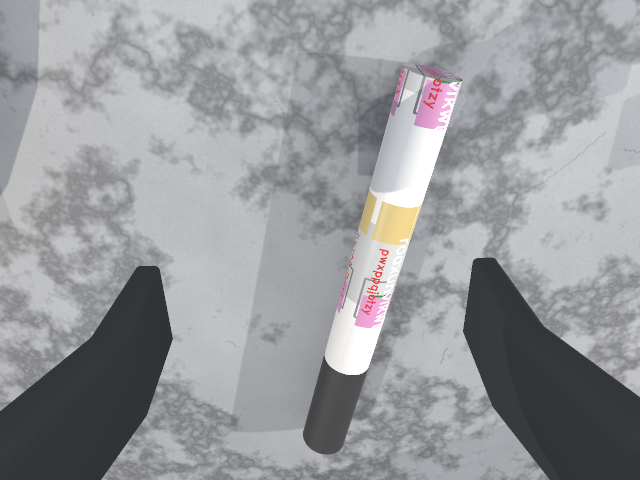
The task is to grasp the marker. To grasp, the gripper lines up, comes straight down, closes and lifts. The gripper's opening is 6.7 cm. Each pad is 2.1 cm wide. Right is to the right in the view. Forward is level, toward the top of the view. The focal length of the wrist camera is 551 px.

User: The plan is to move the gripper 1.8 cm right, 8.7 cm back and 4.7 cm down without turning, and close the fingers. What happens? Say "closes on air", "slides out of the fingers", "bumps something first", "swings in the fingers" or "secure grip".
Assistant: secure grip
